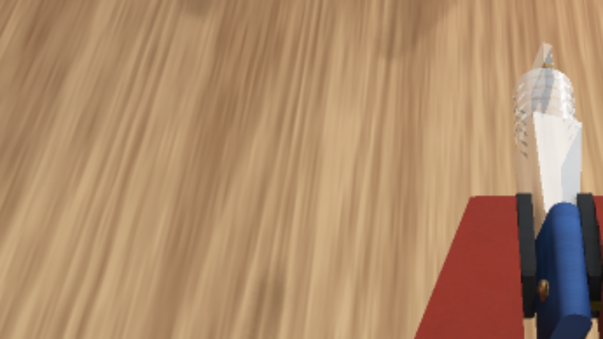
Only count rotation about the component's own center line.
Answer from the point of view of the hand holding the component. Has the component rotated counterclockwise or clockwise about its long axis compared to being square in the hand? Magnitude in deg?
Clockwise, 16.6 degrees
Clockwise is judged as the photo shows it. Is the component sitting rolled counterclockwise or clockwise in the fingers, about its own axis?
Clockwise
